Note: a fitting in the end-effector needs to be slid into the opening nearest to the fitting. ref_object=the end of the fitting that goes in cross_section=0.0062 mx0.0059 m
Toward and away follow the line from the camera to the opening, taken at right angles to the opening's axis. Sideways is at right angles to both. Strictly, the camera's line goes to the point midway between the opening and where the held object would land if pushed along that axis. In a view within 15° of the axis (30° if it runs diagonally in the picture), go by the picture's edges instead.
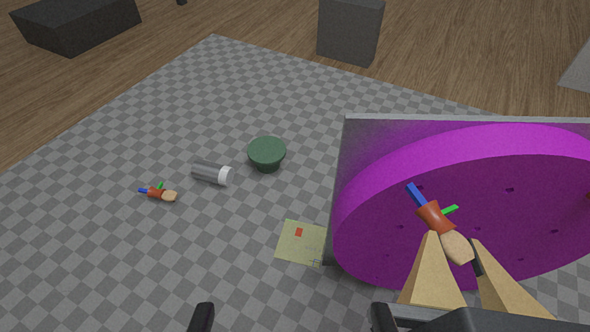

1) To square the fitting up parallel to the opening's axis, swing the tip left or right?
right
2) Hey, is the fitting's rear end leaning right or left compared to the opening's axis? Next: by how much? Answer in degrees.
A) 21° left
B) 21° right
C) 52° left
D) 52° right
B
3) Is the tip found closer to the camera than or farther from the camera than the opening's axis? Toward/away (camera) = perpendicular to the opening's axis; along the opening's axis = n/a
closer
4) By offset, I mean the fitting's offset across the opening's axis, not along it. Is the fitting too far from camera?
No
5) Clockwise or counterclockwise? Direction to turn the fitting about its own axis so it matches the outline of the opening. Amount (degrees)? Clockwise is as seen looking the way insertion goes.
Unclear from this view: probably between 8° clockwise and 33° counterclockwise. I'd look again from closer, or from another side.
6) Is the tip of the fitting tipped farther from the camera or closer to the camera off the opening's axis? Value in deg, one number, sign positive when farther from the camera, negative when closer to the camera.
-20
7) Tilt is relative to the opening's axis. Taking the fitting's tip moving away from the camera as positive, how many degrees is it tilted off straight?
-20°
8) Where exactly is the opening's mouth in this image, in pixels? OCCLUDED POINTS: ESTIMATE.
(418, 188)
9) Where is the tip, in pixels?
(408, 185)
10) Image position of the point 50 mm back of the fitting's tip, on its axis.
(466, 261)
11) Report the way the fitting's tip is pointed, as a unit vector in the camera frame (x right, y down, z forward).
[-0.42, -0.76, 0.49]
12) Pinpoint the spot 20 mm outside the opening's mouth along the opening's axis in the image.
(426, 215)
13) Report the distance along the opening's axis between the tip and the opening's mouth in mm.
4.3 mm
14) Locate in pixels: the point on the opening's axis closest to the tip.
(420, 194)
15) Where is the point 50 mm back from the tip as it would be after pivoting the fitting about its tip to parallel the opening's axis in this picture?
(430, 265)
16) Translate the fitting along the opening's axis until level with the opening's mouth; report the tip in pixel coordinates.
(407, 179)
